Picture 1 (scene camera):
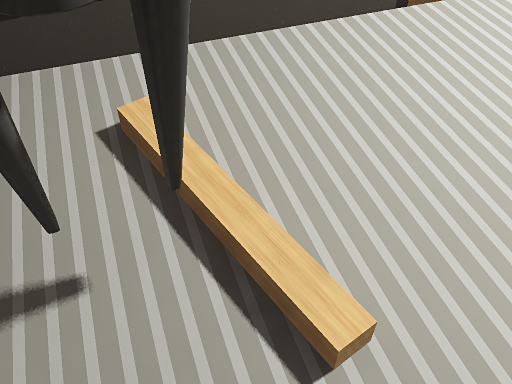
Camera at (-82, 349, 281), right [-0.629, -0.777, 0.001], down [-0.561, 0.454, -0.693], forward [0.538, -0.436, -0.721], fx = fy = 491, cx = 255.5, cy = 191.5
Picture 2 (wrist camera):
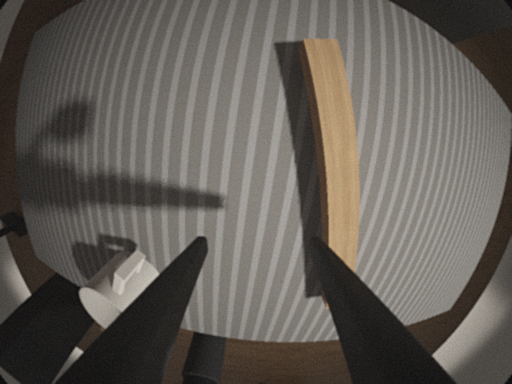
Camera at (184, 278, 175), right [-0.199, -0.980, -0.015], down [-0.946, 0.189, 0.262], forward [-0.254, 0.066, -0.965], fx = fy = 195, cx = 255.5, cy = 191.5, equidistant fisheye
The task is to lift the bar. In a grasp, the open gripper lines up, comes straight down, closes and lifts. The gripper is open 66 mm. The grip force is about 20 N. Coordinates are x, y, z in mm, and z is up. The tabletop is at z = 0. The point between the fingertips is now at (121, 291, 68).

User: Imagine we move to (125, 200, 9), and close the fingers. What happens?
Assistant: It's held firmly, and lifts cleanly.

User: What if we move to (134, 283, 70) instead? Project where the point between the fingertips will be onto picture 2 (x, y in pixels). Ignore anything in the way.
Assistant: (266, 226)

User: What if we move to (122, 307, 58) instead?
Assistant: (234, 240)

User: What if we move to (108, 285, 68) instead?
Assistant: (270, 259)

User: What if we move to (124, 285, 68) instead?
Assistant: (265, 240)
